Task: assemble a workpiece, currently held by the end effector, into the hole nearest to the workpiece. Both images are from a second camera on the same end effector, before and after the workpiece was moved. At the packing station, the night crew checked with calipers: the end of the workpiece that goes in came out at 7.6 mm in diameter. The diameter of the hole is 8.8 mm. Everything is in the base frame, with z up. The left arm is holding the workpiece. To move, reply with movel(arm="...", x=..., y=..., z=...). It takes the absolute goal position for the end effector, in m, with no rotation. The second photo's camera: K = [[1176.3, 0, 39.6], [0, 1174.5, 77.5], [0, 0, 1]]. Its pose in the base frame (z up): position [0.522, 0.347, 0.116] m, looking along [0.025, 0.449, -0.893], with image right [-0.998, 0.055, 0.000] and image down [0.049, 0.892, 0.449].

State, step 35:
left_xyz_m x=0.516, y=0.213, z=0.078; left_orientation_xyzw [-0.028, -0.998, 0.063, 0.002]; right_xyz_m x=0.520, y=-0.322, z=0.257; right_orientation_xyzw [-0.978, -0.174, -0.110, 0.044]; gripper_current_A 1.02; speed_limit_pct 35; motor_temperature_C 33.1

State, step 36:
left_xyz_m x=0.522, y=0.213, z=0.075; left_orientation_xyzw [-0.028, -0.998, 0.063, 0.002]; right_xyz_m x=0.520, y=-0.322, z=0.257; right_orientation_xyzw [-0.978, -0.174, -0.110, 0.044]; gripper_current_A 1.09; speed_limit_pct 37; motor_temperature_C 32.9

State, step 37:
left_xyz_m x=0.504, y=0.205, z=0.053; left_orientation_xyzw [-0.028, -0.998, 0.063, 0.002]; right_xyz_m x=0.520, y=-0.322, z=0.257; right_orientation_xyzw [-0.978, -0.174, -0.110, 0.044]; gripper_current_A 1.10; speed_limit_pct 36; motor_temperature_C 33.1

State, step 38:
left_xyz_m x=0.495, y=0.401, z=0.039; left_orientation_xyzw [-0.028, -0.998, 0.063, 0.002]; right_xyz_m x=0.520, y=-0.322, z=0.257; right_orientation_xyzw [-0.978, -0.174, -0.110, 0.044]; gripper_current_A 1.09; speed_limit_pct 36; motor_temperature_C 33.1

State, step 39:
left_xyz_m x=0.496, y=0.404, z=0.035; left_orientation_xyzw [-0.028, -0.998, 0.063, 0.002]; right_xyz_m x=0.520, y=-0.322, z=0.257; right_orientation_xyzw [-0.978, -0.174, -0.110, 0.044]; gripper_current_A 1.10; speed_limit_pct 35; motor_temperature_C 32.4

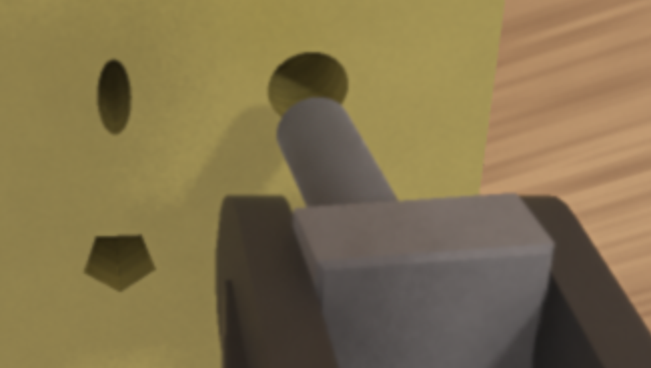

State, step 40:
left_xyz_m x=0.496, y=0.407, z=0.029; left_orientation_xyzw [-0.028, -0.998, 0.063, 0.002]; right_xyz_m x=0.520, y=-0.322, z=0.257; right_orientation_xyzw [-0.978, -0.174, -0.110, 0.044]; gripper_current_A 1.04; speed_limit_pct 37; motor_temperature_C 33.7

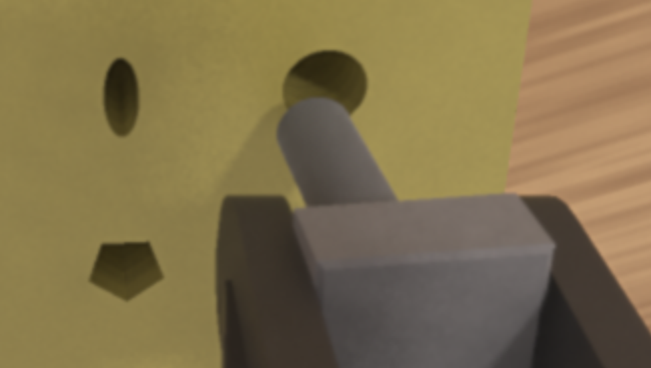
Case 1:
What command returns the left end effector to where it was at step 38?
movel(arm="left", x=0.495, y=0.401, z=0.039)
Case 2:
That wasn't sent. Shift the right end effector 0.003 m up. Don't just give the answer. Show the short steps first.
Now at x=0.520, y=-0.322, z=0.257
Move by x=0.000, y=0.000, z=0.003
x: 0.520 + 0.000 = 0.520
y: -0.322 + 0.000 = -0.322
z: 0.257 + 0.003 = 0.260
Answer: movel(arm="right", x=0.520, y=-0.322, z=0.260)
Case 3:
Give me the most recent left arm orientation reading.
[-0.028, -0.998, 0.063, 0.002]
